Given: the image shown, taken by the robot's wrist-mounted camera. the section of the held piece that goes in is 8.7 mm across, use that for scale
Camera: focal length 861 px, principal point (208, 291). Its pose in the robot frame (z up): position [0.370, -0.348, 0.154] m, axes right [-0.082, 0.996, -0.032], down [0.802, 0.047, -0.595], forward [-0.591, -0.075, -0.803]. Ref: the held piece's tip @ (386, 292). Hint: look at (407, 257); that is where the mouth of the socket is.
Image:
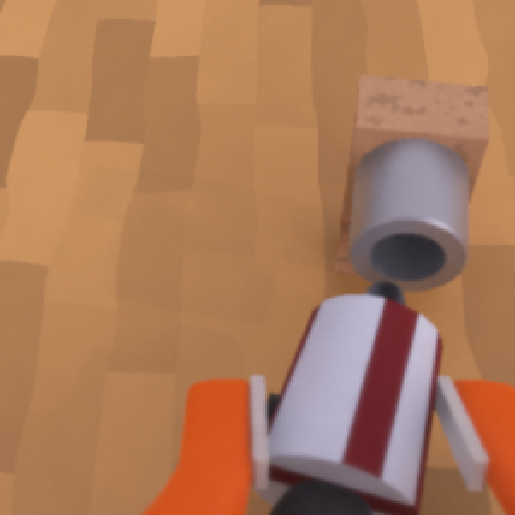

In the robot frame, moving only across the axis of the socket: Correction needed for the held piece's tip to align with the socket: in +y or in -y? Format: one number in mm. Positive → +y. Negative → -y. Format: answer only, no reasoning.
2.0
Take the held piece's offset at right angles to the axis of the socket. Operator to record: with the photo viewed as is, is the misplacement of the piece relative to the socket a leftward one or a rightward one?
Leftward
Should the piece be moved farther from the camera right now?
No
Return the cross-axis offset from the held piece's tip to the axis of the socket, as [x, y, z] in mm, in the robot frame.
[0.2, 2.0, 4.7]
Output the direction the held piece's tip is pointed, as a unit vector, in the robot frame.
[-0.97, 0.24, 0.01]
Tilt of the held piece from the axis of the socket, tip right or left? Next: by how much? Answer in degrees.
9° right
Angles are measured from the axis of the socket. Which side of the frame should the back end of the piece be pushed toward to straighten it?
Right
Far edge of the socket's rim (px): (405, 280)
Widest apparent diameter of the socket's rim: 77 px
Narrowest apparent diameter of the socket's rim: 48 px
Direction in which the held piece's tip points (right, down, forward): [0.32, -0.77, 0.55]
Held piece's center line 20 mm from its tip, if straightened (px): (377, 422)
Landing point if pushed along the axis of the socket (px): (387, 277)
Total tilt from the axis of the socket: 9°
